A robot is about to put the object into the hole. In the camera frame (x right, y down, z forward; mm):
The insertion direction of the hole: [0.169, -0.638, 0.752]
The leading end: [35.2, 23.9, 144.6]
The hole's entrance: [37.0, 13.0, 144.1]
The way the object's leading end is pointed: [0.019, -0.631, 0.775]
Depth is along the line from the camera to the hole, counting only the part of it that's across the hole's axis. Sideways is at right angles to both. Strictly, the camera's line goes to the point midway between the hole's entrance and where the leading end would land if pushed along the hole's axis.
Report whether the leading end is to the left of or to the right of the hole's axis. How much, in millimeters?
Left, 2.1 mm
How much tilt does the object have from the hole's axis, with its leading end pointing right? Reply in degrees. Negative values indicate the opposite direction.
-9
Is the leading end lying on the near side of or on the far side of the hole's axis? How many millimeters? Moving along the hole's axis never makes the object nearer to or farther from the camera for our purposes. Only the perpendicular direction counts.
Far side, 8.3 mm
